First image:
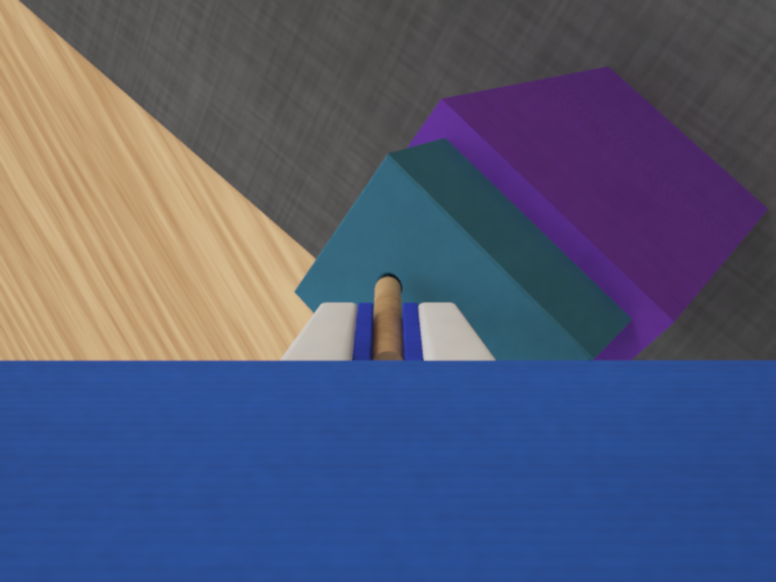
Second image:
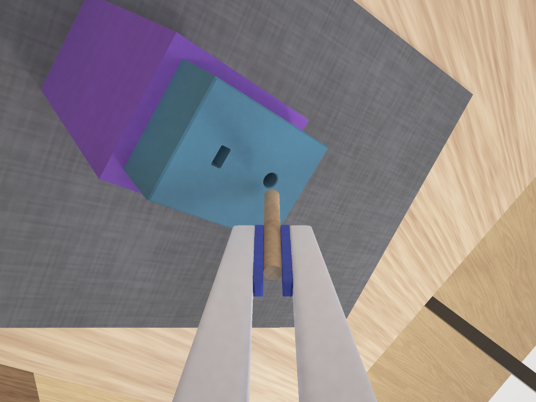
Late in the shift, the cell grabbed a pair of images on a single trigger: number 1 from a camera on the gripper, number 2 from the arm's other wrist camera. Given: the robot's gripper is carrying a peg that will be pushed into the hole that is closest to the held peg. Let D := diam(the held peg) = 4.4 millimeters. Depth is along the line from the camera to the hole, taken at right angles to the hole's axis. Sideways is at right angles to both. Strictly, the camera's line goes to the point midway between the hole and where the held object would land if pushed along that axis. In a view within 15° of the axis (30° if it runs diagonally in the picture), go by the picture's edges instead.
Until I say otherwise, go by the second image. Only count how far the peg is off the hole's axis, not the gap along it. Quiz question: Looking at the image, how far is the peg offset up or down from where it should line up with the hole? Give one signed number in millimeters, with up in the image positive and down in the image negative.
-3.4 mm
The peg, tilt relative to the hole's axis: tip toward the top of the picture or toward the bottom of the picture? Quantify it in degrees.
24 degrees up
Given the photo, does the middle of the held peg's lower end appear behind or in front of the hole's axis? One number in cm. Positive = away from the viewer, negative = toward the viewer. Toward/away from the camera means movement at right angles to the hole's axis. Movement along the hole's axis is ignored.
-0.09
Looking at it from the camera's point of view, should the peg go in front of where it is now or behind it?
behind
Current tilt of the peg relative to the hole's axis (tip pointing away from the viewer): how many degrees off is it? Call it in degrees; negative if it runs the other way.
+22
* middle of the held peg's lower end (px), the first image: (387, 289)
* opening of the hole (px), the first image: (389, 286)
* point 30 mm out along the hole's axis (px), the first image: (281, 342)
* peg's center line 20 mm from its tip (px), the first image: (387, 331)
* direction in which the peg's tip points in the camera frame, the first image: [0.00, -0.31, 0.95]
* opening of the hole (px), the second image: (270, 180)
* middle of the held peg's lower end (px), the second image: (271, 195)
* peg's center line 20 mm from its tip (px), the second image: (272, 237)
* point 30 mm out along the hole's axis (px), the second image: (334, 228)
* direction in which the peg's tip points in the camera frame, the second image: [0.00, -0.54, 0.84]
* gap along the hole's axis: 0.54 cm
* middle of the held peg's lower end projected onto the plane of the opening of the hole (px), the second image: (262, 188)
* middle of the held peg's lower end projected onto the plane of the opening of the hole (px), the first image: (404, 280)
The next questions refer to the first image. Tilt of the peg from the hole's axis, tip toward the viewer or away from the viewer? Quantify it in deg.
29 degrees away
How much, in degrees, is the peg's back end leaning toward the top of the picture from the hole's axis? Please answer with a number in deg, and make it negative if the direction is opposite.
-16
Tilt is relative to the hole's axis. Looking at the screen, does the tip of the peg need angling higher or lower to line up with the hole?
Lower
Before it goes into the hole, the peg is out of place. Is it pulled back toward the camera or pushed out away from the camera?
Pulled back
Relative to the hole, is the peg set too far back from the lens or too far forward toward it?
Too far forward toward the lens, 3.5 mm.
